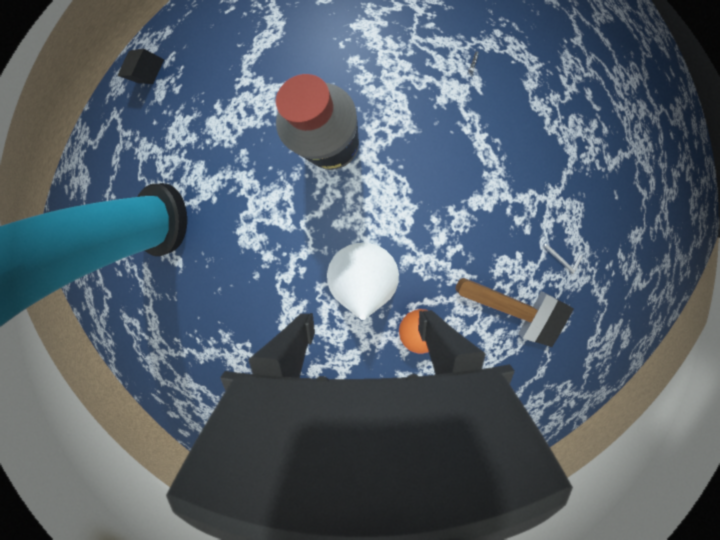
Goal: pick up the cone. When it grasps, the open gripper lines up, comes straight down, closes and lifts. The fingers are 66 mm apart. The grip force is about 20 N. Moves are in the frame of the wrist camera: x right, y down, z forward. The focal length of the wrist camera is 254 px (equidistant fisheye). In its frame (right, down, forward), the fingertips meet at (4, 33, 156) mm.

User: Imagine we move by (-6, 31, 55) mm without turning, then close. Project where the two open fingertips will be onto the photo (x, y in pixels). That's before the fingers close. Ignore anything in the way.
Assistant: (319, 344) and (396, 342)

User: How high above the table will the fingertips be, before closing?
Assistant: 69 mm

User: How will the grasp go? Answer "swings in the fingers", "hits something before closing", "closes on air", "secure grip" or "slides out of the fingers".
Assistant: closes on air
